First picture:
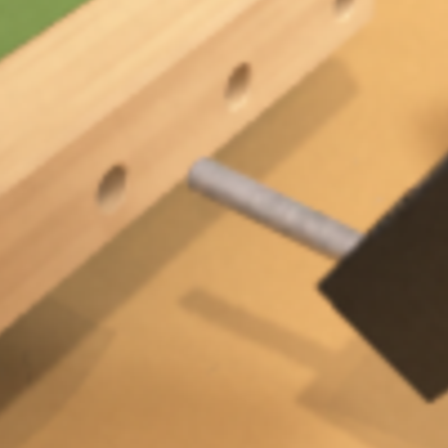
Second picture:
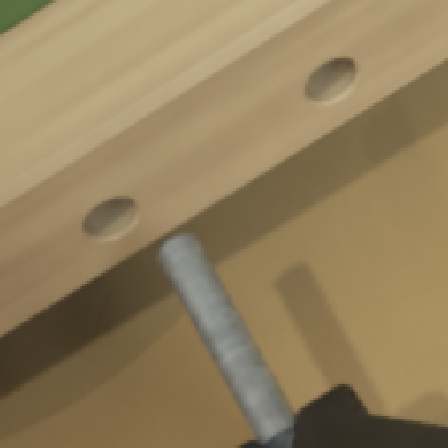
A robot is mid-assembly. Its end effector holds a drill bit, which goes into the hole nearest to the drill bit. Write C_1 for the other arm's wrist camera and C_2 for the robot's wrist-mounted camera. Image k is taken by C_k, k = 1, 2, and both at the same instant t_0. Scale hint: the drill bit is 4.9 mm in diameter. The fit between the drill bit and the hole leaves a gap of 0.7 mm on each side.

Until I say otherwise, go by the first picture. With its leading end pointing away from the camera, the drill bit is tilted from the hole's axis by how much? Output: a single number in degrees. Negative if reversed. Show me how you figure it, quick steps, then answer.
Leading end at [195, 172]
20 mm back along its center line: [321, 234]
If it were straight, that would be at [321, 222]
The difference has a component of 5.0 px farther from the camera
At about 3.48 px/mm, that's 5.0 / 3.48 = 1.4 mm
Its tail end leans asin(1.4 / 20) = 4° that way, so its leading end points closer to the camera
Final answer: -4

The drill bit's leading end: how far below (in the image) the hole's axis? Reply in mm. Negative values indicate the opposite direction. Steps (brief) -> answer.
Leading end at [195, 172], hole at [113, 188]
Gap along the axis ≈ 10.0 mm
Pushed straight in, it lands at [136, 149]
Its miss has a component of 44.5 px up in the image
Scale that way ≈ 7.4 px/mm
Offset = 44.5 / 7.4 = 6.0 mm
Final answer: -6.0

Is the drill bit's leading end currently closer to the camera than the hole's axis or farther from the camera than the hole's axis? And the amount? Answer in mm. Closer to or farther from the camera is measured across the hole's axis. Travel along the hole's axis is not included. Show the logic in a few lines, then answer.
The first picture: leading end at [195, 172], hole at [113, 188]
The second picture: leading end at [175, 245], hole at [111, 219]
Let g be the gap along the axis, d the offset away from the first picture's camera, and s the offset downward in the first picture
s ≈ -6.0 mm
In the first picture it looks 9.3 mm out along the axis: 0.84 g + 0.55 d + 0.01 s = 9.3
In the second picture it looks 4.9 mm across the axis (right is positive): 0.82 d - 0.58 s = 4.9
Solving: g = 10.0 mm, d = 1.7 mm
Final answer: farther, 1.7 mm

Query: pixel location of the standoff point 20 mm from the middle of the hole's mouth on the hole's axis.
[234, 238]

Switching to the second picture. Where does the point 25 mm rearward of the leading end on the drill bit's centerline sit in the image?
[278, 429]

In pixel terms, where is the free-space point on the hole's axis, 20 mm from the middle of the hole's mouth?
[179, 352]

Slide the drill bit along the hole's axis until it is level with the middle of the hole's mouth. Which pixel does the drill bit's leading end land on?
[141, 181]
